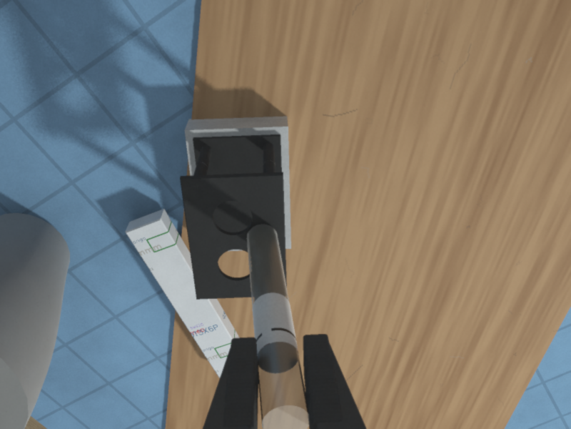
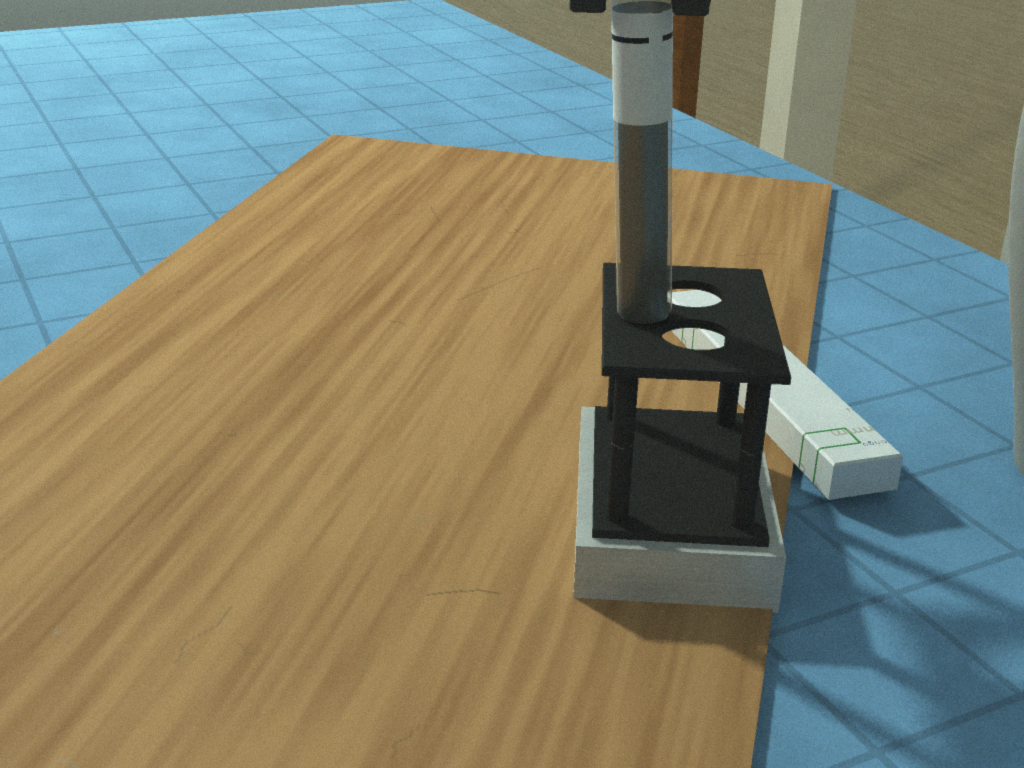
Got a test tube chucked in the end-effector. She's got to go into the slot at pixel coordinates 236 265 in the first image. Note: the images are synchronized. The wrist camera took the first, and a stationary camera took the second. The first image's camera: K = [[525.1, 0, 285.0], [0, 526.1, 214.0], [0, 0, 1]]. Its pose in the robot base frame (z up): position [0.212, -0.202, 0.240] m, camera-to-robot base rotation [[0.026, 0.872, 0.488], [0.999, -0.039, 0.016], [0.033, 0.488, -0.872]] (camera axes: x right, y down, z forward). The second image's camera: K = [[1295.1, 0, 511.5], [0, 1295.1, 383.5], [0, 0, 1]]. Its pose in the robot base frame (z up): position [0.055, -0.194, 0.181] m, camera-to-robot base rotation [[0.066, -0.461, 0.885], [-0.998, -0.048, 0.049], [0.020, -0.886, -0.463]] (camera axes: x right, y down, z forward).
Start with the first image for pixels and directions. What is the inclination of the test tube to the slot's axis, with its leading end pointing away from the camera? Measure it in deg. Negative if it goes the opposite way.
0
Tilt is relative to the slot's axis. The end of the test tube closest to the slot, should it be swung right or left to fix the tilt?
It should be swung right.
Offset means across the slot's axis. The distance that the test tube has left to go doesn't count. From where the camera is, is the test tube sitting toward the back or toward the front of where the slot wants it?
front
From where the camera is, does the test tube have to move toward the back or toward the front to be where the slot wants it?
back
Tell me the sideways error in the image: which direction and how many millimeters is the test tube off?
Right, 10 mm
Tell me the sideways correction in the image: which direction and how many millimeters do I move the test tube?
Left, 10 mm
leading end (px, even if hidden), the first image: (261, 236)
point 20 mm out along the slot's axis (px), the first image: (234, 295)
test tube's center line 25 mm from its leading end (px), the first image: (266, 272)
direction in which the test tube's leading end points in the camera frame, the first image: [-0.11, -0.48, 0.87]
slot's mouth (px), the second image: (690, 293)
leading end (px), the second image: (644, 313)
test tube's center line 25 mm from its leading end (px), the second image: (643, 207)
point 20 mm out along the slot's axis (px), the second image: (697, 212)
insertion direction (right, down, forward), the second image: [-0.02, 0.89, 0.46]
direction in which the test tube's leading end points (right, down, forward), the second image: [0.05, 0.89, 0.46]
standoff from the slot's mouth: 1 mm
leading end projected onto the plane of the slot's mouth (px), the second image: (644, 315)
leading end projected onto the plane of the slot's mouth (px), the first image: (261, 235)
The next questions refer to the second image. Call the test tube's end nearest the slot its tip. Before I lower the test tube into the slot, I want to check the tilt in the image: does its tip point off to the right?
Yes
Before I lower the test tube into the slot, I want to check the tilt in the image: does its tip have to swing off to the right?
No
